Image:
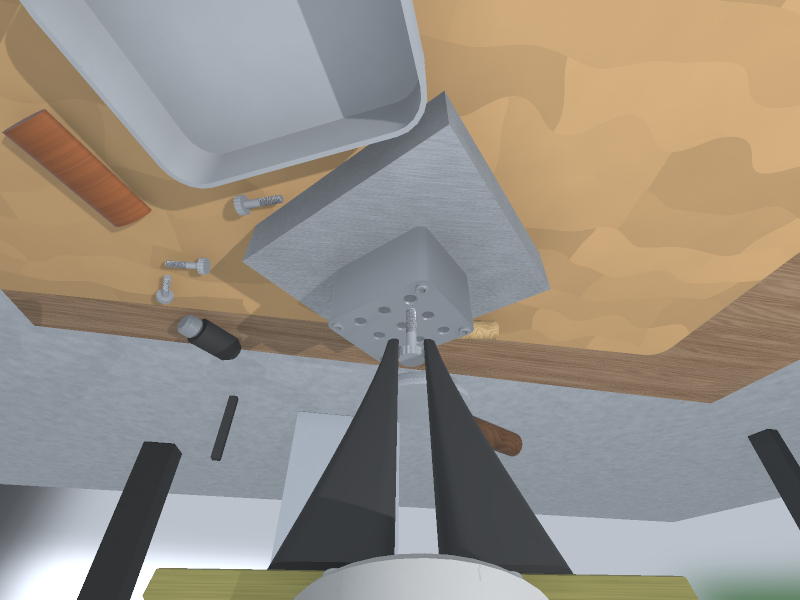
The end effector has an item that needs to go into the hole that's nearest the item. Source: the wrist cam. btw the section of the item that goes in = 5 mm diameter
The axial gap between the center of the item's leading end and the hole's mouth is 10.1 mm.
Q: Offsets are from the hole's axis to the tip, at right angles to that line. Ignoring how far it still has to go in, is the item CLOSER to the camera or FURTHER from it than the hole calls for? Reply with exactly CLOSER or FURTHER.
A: CLOSER
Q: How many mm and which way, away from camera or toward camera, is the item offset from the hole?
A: 3.8 mm toward the camera.
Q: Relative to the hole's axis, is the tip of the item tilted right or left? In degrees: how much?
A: 0°
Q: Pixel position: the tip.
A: (410, 310)
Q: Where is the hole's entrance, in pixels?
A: (410, 299)
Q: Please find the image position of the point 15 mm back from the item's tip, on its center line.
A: (411, 336)
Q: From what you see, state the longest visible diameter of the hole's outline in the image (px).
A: 12
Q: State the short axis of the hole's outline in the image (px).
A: 8
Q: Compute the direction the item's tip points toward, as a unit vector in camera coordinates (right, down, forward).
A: [0.01, -0.79, 0.62]
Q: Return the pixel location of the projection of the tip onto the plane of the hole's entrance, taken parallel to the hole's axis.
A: (410, 294)
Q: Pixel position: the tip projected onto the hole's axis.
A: (410, 315)
